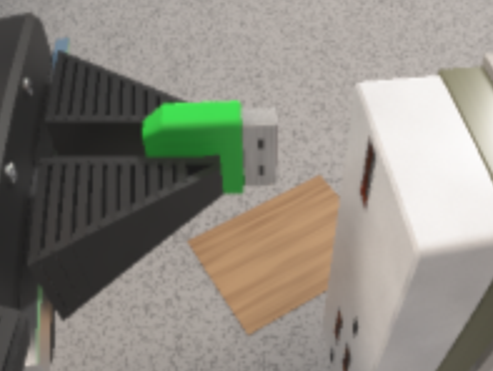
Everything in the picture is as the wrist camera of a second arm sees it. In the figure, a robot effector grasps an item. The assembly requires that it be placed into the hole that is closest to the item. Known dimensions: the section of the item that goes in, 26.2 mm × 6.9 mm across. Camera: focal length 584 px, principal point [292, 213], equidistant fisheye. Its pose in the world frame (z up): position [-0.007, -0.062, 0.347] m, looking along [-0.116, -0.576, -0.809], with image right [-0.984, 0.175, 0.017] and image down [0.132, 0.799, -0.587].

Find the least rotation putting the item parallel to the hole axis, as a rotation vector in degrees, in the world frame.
[0, 1, 6]
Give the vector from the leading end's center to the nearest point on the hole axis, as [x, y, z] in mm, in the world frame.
[0.0, 5.4, -11.5]
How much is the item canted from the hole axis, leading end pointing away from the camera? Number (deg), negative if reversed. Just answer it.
-3
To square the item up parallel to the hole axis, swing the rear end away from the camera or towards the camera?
towards
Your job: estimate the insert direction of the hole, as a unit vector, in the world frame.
[-1.00, 0.00, 0.00]
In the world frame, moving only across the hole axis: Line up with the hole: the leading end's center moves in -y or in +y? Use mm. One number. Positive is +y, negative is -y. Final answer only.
5.4
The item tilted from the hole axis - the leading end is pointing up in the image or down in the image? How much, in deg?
down, 5°
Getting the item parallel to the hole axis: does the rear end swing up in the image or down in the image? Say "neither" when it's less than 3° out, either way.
down
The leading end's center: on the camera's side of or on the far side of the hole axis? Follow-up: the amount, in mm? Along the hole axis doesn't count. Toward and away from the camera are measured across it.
Can't tell exactly from this view: somewhere between 9.0 mm to the camera's side and 5.0 mm to the far side. I'd look again from closer, or from another side.
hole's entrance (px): [367, 175]
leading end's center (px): [276, 148]
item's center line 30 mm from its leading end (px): [174, 152]
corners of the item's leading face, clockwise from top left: [276, 107], [277, 124], [276, 185], [275, 168]
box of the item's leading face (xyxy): [275, 107, 277, 185]
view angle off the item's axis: 87°
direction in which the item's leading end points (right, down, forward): [1.00, -0.04, 0.07]
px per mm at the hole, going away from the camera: 0.8
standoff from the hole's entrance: 27.6 mm
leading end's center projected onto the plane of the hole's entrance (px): [367, 137]
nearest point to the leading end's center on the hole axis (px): [279, 186]
